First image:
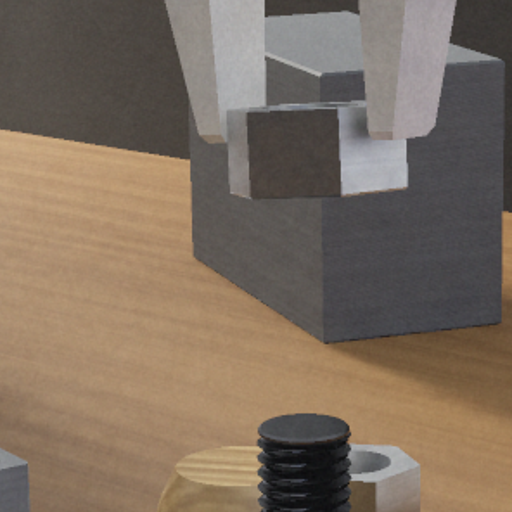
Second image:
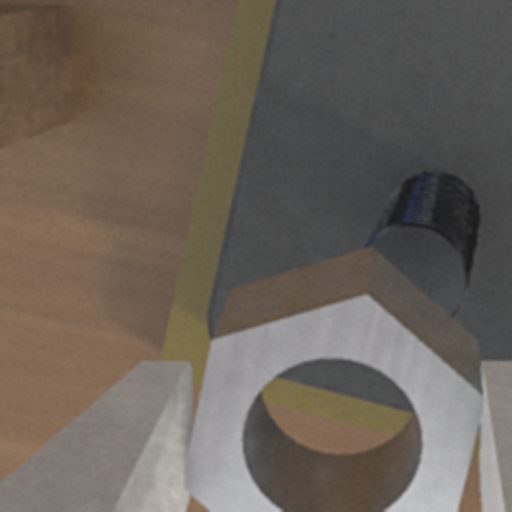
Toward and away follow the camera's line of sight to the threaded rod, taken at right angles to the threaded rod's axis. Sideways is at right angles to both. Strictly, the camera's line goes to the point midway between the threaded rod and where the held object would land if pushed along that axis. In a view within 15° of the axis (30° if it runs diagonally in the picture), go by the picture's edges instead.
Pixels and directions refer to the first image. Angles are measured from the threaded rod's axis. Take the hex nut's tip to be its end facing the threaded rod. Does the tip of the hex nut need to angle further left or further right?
Further left

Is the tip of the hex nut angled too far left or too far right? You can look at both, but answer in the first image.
Too far right

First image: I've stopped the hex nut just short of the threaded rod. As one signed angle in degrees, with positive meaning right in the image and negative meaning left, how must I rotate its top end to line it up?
1.8°

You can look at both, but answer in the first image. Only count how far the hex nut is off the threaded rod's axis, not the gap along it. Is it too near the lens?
Yes

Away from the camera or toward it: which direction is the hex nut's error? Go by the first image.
Toward the camera.

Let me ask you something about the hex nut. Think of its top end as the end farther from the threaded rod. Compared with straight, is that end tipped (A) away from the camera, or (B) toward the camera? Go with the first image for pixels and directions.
A

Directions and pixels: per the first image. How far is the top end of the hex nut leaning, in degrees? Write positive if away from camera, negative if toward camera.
+7.4°

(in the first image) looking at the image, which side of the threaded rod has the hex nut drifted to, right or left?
right

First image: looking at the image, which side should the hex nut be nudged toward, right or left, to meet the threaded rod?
left

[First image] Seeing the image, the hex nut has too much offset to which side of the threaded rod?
The right
